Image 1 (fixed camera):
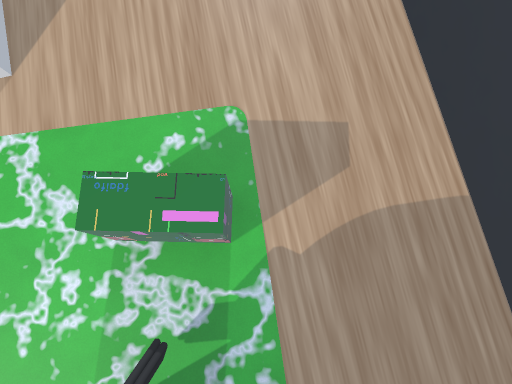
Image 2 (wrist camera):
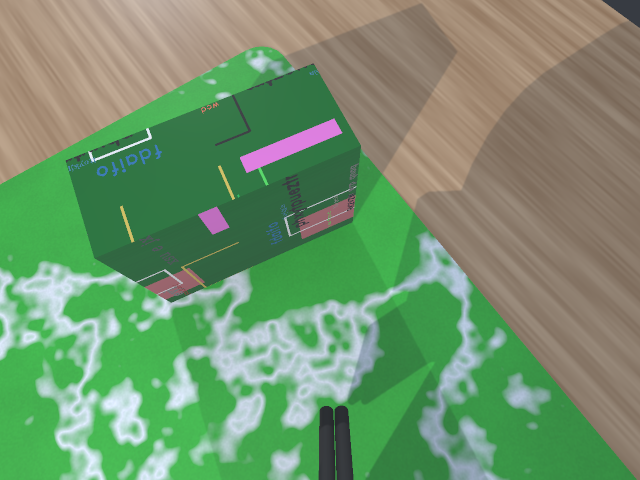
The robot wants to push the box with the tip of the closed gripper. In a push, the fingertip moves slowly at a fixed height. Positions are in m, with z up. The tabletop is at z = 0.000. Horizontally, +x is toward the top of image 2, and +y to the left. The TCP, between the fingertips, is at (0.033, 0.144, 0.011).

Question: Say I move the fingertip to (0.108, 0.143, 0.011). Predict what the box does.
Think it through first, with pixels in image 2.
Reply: The push goes from (334, 425) to (335, 162).
In image 2, it goes mostly up.
The center of mass is at (234, 196). Projected to the push's height, it's at (242, 213).
The push's line passes right of the center of mass.
Pushing up, right of the center of mass, turns it counterclockwise.
Answer: It slides, and turns counterclockwise by about 25° (seen from above).
